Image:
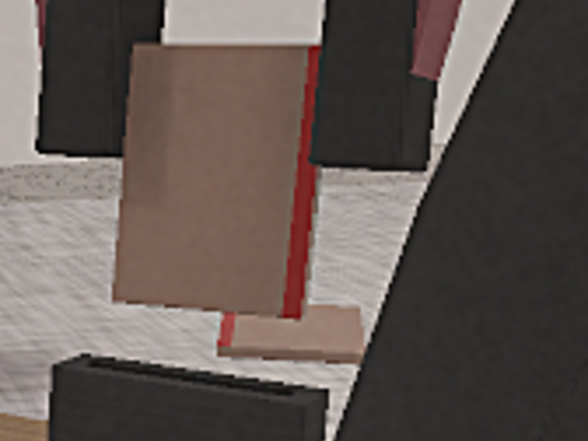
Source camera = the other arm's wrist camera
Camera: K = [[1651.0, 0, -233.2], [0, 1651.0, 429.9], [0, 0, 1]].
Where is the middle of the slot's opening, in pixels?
x=187, y=377
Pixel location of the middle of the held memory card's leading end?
x=206, y=310
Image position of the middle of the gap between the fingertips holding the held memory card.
x=225, y=162
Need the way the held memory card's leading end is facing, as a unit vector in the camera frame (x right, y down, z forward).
[-0.05, 0.99, 0.16]
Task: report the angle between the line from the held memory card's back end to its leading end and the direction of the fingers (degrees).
0°
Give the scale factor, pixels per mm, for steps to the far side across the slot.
1.7
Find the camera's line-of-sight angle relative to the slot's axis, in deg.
78°
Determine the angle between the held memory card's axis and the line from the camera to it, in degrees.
86°
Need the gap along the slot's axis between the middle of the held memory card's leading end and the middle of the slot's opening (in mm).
7.7 mm
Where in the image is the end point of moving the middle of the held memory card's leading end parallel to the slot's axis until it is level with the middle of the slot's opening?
x=200, y=371
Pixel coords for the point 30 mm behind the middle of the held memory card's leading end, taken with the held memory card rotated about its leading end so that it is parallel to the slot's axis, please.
x=228, y=61
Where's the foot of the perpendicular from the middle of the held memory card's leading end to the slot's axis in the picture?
x=192, y=315
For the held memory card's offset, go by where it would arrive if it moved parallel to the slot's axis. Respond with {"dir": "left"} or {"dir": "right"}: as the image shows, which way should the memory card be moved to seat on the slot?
{"dir": "left"}
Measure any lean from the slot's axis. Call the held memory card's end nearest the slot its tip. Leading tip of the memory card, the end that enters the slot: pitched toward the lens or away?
Toward the lens
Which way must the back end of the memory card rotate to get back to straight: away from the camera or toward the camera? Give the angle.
Toward the camera, 6°
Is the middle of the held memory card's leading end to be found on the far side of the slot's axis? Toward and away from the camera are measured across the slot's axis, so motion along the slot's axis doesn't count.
Yes
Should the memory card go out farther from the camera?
No
